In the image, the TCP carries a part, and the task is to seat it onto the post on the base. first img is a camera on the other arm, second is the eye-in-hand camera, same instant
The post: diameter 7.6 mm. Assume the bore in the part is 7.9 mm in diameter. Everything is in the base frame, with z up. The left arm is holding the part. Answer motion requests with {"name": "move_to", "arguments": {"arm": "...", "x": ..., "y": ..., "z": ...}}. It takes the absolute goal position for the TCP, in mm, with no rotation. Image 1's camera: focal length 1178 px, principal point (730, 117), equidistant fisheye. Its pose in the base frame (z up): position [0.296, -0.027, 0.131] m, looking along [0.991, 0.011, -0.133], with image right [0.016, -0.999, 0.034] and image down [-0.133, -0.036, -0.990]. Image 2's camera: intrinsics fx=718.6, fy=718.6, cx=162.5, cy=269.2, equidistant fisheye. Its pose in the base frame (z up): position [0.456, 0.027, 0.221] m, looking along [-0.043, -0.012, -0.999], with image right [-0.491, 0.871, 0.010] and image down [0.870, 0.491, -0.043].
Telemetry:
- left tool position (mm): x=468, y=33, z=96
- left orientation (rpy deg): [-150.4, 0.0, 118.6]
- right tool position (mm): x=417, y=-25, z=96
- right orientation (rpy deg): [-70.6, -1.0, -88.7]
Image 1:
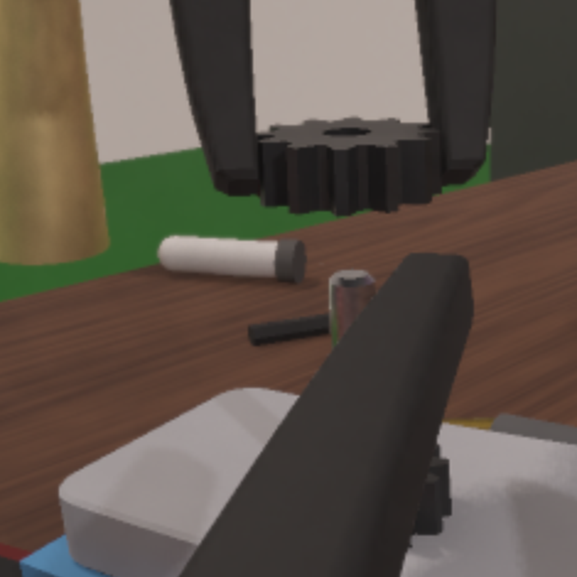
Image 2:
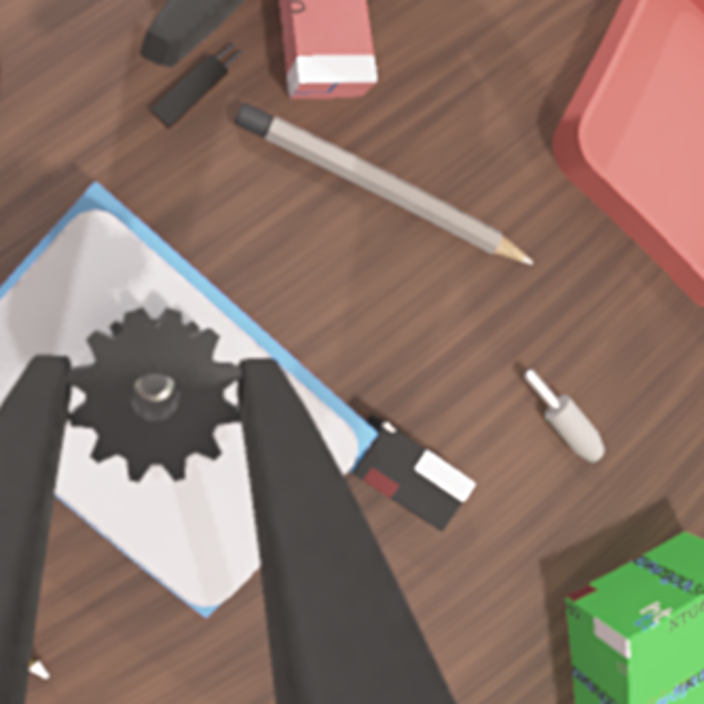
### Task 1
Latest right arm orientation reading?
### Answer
[-70.6, -1.0, -88.7]
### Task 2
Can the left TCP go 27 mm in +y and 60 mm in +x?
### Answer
{"name": "move_to", "arguments": {"arm": "left", "x": 528, "y": 60, "z": 96}}
